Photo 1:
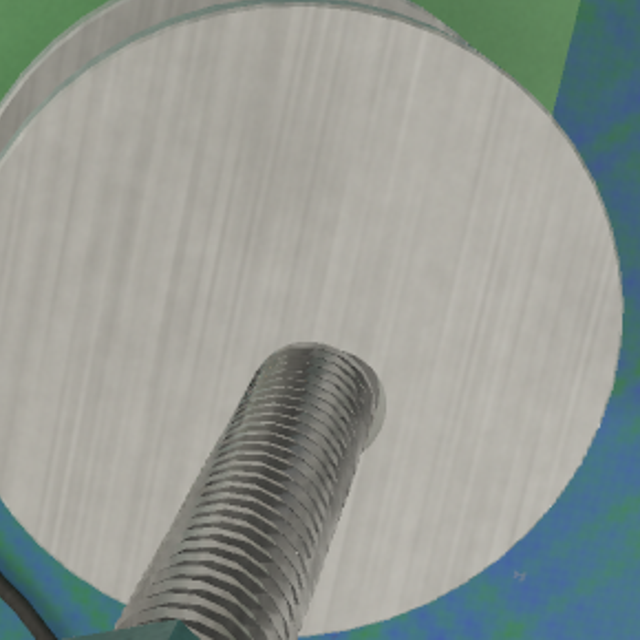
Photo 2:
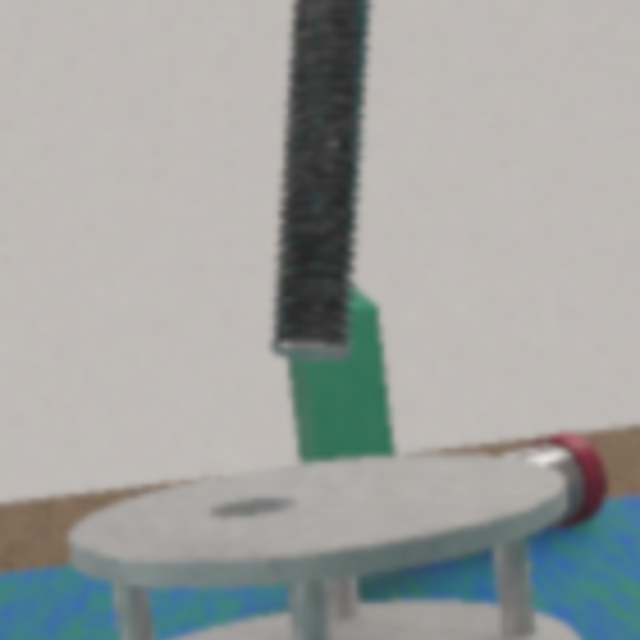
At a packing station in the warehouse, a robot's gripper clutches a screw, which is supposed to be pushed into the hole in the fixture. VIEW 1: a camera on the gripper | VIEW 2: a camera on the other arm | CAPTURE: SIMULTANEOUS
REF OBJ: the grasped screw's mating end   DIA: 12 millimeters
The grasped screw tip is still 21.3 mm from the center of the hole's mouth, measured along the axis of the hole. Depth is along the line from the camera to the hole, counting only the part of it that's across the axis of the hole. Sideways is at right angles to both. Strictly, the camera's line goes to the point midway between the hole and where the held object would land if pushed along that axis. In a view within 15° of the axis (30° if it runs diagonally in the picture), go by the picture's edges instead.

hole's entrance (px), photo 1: [322, 408]
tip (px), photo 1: [313, 398]
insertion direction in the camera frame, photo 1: [0.00, -0.23, 0.97]
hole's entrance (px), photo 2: [251, 507]
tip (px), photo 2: [310, 354]
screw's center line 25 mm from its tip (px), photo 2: [321, 184]
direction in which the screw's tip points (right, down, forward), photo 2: [-0.07, 0.99, -0.15]
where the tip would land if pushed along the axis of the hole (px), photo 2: [327, 500]
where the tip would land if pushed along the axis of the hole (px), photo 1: [279, 319]

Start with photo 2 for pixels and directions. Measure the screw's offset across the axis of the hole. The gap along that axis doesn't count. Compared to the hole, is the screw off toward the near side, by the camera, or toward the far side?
Toward the near side, 1.6 mm.

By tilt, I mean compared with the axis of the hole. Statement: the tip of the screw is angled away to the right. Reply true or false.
false

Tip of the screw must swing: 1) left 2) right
2

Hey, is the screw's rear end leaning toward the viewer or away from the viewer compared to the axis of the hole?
away

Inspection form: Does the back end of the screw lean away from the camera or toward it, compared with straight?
The back end leans 16° away from the camera.

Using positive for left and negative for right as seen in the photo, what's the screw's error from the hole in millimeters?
-11.1 mm

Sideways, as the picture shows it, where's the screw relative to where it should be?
Too far right
